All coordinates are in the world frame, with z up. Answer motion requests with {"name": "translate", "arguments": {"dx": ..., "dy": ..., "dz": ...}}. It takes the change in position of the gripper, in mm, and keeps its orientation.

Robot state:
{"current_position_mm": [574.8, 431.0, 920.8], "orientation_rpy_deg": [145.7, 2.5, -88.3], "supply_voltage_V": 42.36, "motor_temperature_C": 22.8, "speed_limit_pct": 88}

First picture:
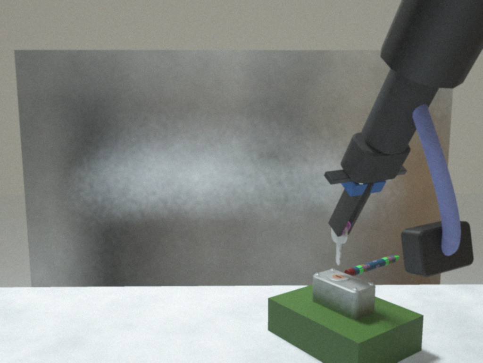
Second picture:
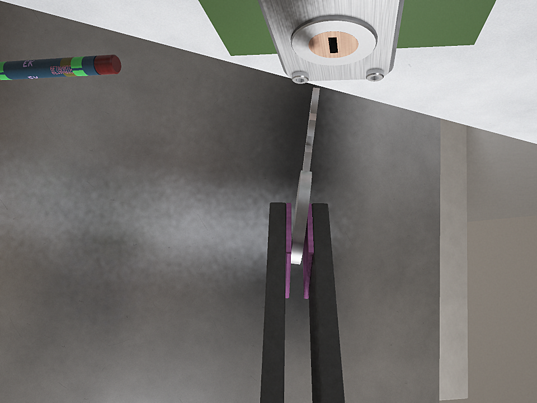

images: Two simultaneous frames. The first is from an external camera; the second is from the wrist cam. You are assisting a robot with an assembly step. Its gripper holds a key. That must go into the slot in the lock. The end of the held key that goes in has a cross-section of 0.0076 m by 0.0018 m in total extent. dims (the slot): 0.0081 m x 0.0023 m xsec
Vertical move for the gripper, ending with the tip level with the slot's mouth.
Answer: {"name": "translate", "arguments": {"dx": 0.0, "dy": 0.0, "dz": -10.8}}
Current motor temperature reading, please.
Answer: 22.8 C
